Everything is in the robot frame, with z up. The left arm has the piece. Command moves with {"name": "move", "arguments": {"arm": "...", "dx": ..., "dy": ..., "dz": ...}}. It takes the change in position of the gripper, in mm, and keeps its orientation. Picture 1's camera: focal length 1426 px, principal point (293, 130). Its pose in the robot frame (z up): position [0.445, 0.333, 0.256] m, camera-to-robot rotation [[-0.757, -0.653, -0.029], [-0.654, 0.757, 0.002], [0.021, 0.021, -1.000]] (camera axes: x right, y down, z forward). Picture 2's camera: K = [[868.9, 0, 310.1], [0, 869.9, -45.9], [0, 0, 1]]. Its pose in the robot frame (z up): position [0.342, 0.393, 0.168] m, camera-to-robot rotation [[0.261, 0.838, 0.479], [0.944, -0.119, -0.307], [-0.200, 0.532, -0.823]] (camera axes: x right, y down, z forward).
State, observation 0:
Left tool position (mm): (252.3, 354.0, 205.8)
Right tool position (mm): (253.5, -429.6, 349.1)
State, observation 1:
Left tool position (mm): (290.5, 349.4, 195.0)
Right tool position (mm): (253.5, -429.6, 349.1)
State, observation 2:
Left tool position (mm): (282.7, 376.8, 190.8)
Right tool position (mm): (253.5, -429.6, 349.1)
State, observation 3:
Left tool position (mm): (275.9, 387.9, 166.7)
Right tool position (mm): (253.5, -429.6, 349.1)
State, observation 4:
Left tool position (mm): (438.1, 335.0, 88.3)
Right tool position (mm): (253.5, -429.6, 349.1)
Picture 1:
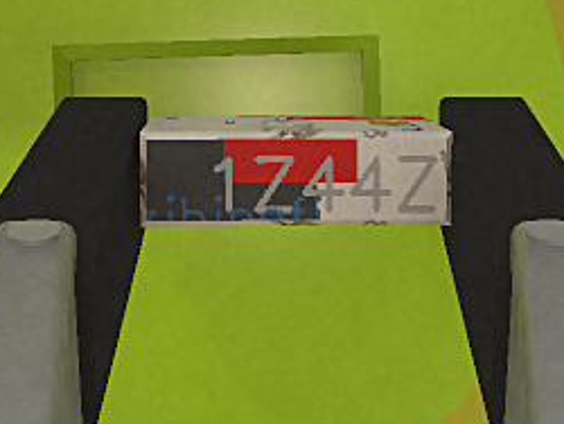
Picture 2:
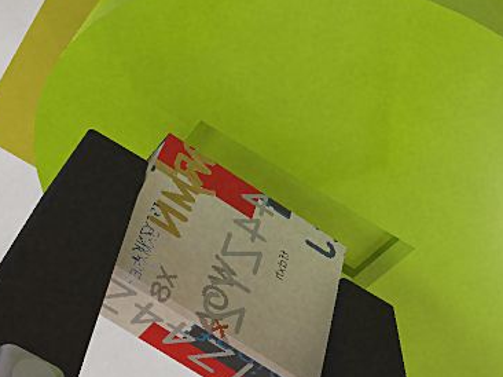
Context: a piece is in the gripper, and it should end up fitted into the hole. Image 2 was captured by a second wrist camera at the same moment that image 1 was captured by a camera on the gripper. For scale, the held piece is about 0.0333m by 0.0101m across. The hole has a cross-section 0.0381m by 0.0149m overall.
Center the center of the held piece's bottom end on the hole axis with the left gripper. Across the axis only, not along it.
{"name": "move", "arguments": {"arm": "left", "dx": 10.2, "dy": 1.7, "dz": 0.0}}
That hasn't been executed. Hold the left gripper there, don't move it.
{"name": "move", "arguments": {"arm": "left", "dx": 0.0, "dy": 0.0, "dz": 0.0}}
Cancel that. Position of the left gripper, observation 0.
(252.3, 354.0, 205.8)
